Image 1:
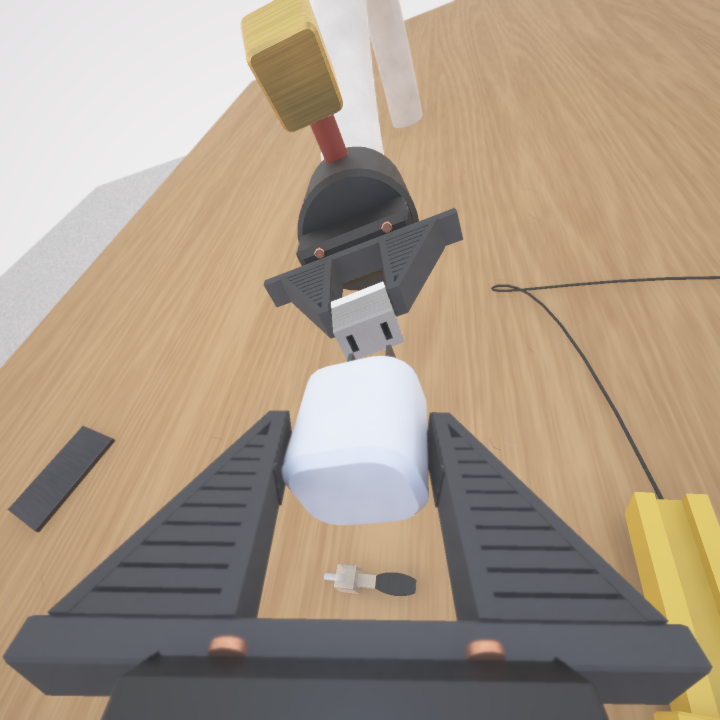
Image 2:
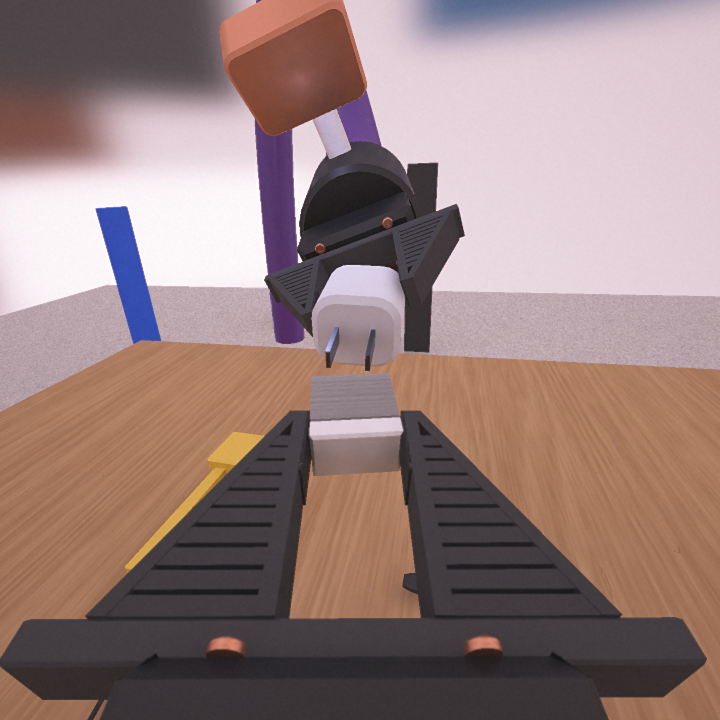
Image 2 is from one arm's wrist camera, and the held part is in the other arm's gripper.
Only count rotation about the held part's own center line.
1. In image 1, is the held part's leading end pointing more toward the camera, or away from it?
away
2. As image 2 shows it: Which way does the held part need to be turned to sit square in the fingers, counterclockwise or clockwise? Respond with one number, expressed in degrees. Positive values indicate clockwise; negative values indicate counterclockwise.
-21
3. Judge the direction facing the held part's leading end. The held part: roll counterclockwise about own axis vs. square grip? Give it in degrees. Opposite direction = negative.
-21
